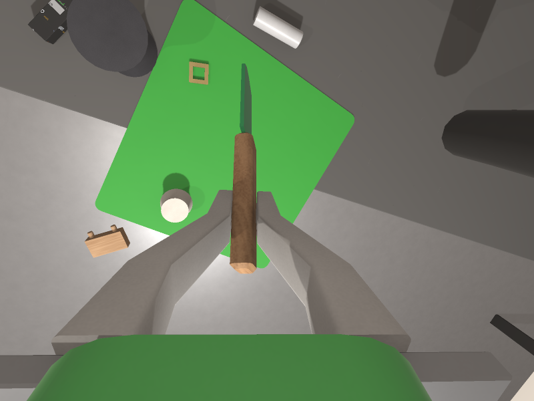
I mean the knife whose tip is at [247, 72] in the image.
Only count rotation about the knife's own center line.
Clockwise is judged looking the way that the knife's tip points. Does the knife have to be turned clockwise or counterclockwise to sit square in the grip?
Clockwise

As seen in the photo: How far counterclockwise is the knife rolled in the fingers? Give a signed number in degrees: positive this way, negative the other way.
11

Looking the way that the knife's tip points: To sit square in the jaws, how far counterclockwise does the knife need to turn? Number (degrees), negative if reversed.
-11

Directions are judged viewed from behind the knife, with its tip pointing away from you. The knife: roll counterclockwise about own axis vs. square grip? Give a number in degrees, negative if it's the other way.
11
